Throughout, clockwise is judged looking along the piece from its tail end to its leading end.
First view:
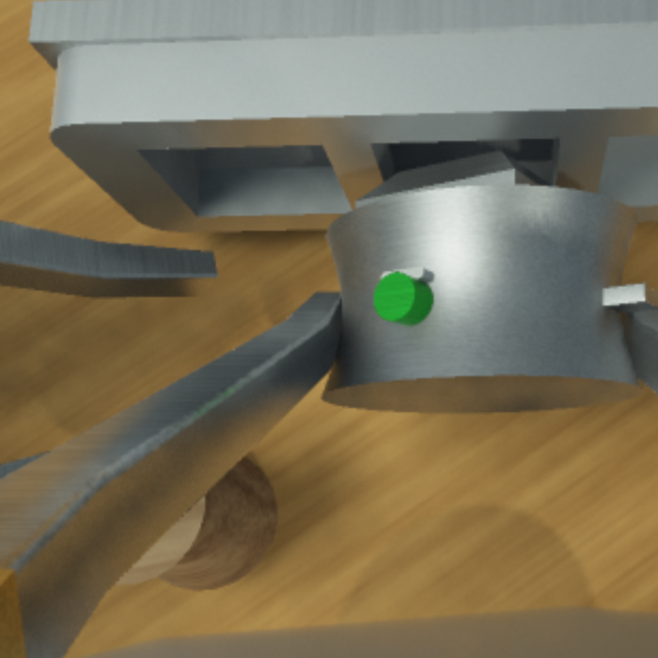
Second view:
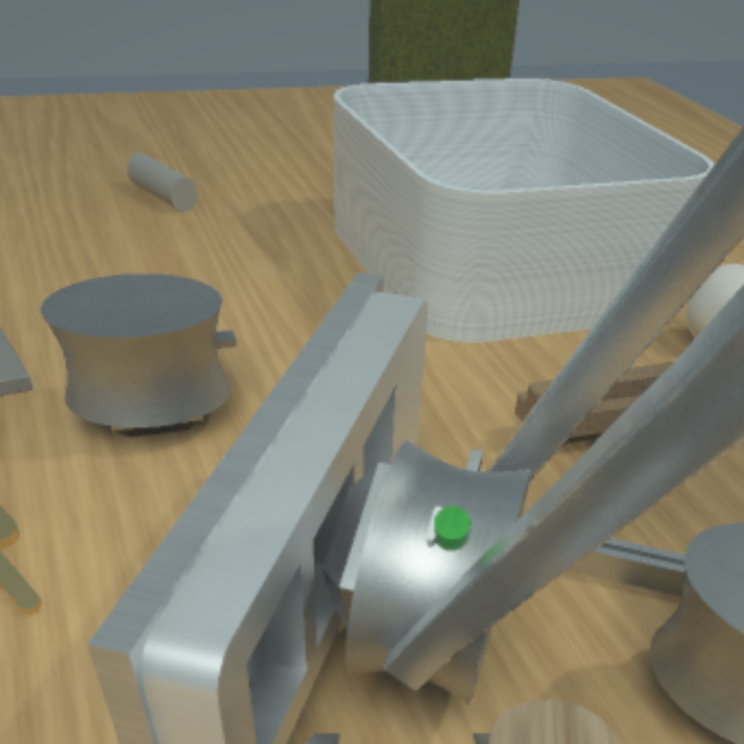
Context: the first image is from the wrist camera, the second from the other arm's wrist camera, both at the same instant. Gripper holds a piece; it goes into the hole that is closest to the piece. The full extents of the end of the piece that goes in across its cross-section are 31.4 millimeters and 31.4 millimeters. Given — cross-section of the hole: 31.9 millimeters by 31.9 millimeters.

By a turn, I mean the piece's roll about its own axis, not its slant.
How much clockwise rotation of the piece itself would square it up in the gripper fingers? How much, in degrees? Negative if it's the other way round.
30
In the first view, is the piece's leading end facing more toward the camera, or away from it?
away
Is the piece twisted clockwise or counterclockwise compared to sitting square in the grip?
counterclockwise
